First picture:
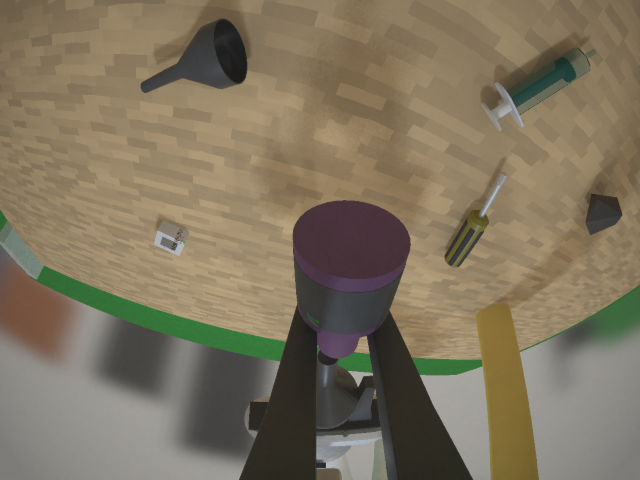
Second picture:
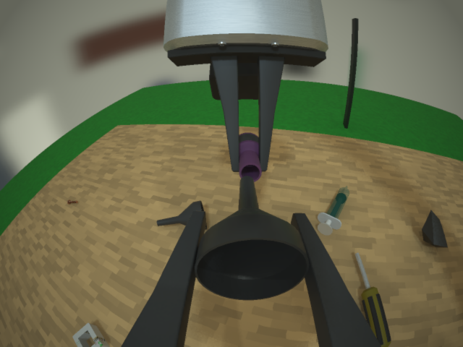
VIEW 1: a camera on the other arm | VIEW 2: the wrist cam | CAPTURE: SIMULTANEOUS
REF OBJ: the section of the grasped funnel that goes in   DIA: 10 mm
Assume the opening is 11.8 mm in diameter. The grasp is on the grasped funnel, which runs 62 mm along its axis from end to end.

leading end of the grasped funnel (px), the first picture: [328, 356]
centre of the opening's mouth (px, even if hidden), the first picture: [337, 339]
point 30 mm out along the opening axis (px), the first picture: [332, 370]
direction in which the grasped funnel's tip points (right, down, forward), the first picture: [0.02, -0.74, -0.67]
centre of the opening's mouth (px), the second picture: [250, 173]
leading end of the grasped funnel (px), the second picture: [246, 181]
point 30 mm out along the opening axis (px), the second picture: [253, 200]
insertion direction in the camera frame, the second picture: [0.03, -0.47, 0.88]
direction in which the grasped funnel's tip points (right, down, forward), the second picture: [0.03, -0.47, 0.88]
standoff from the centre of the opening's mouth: 12.4 mm
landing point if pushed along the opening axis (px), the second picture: [246, 172]
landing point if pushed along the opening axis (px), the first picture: [329, 341]
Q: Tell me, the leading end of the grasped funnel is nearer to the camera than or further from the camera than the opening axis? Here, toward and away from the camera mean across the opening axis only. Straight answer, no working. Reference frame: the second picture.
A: nearer
